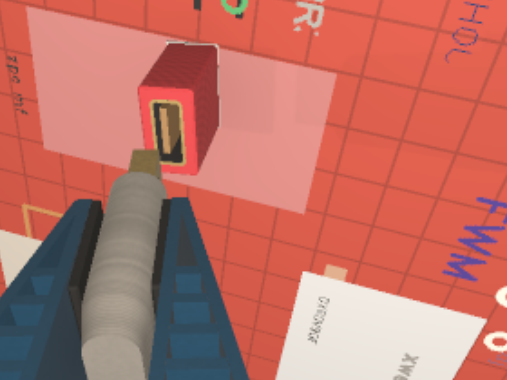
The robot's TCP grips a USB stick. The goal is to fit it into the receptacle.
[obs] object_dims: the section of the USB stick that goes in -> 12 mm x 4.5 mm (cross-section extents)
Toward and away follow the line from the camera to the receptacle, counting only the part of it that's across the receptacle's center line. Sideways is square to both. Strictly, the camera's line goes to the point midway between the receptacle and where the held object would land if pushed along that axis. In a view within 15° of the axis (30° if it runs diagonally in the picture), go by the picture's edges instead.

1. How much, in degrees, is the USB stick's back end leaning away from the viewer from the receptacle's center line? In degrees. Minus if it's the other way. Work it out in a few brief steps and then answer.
Tip at (149, 179)
30 mm back along its center line: (130, 293)
If it were straight, that would be at (88, 293)
The difference has a component of 16.2 px toward the viewer
At about 4.78 px/mm, that's 16.2 / 4.78 = 3.4 mm
Its back end leans asin(3.4 / 30) = 7° that way, so its tip points away from the viewer
Answer: -7
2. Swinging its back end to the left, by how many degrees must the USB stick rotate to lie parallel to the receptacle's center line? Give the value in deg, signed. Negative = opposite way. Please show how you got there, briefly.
Tip at (149, 179)
30 mm back along its center line: (130, 293)
If it were straight, that would be at (88, 293)
The difference has a component of 36.4 px to the right
At about 7.22 px/mm, that's 36.4 / 7.22 = 5.0 mm
Its back end leans asin(5.0 / 30) = 10° that way, so its tip points to the left
Answer: 10
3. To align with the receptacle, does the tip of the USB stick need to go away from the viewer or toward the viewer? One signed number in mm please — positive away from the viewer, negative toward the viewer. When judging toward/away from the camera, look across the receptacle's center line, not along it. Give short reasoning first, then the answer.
Tip at (149, 179), receptacle at (168, 133)
Gap along the axis ≈ 16.3 mm
Pushed straight in, it lands at (173, 134)
Its miss has a component of 2.3 px toward the viewer
Scale that way ≈ 4.42 px/mm
Offset = 2.3 / 4.42 = 0.5 mm
Answer: 0.5
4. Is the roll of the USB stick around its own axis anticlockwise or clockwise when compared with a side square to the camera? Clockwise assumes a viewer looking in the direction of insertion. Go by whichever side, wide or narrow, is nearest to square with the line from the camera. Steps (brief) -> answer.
Across its tip, its midline runs from (136, 179) to (162, 179)
Square to the camera, that would run from (136, 176) to (162, 181)
So it's rolled about 14° anticlockwise
Answer: anticlockwise
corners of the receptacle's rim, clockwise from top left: (152, 102), (178, 104), (183, 163), (158, 161)
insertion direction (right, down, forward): [0.21, -0.68, 0.71]
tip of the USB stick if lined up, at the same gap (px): (143, 178)
